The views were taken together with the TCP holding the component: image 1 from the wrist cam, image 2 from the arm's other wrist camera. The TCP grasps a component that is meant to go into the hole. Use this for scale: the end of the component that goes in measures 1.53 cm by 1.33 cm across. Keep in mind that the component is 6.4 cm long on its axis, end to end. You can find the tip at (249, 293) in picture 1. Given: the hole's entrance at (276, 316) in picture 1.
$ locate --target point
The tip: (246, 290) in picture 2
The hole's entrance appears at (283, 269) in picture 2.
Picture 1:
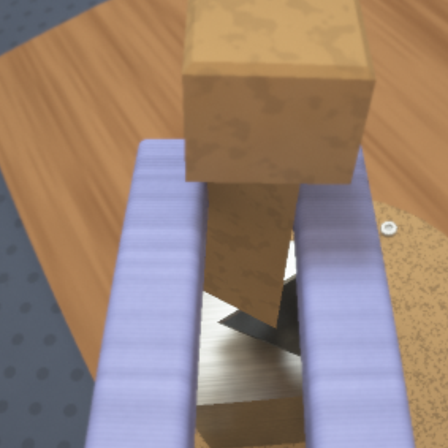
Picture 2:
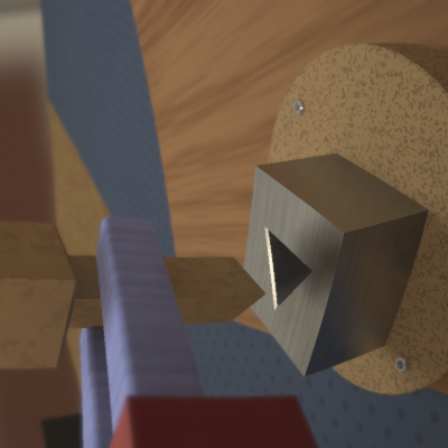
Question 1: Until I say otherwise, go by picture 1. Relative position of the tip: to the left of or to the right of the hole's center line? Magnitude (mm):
left, 3.5 mm

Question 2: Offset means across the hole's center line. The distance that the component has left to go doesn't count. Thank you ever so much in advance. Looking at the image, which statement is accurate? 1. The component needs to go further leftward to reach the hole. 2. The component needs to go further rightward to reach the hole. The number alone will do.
2

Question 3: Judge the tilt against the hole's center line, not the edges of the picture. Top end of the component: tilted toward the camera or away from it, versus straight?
Toward

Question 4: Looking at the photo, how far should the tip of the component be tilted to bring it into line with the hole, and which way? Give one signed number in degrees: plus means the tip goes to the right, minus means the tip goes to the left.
12°

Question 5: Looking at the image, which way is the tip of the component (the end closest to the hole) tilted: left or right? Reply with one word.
left
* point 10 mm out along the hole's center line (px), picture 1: (269, 290)
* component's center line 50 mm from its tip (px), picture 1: (268, 97)
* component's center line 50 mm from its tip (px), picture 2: (30, 293)
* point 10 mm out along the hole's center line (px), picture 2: (246, 278)
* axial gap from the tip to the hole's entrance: 9.5 mm
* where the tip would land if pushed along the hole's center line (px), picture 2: (280, 282)
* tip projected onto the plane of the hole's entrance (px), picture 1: (258, 318)

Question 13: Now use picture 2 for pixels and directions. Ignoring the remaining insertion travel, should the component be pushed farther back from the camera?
No.

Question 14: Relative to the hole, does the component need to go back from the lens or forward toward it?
Forward toward the lens, 2.4 mm.
